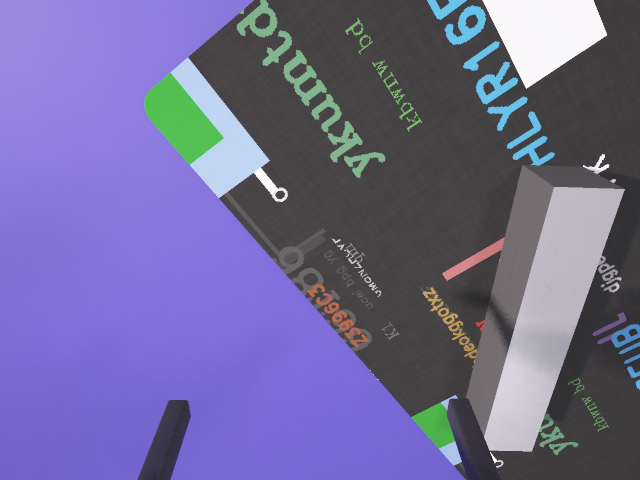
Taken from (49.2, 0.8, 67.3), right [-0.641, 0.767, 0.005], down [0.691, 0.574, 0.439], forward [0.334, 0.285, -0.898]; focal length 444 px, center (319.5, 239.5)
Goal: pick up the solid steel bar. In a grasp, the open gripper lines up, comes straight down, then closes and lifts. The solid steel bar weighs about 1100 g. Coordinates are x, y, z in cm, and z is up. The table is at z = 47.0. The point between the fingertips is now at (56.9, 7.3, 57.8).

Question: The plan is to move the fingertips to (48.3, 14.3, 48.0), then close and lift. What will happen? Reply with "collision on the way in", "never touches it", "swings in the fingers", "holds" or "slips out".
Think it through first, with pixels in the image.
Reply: Open fingertips: (469, 212) and (629, 211)
Their height above the table: 1.0 cm
Way in: clear.
The fingers overlap it by 2.1 cm from their tips.
Width at the pads: 2.9 cm
Once gripped, the pads press on it head-on.
Weight: about 1100 g
Center of mass: (527, 320), 5.8 cm horizontally from the middle of where it's gripped
That's more twist than the pads can resist.
Answer: swings in the fingers

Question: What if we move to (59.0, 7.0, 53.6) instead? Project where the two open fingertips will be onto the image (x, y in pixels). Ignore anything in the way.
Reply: (181, 352) and (374, 351)

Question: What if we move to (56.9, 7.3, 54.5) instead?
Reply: (213, 337) and (423, 336)

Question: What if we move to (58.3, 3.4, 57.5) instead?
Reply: (47, 364) and (313, 362)

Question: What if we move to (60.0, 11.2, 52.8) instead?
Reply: (257, 401) and (427, 401)
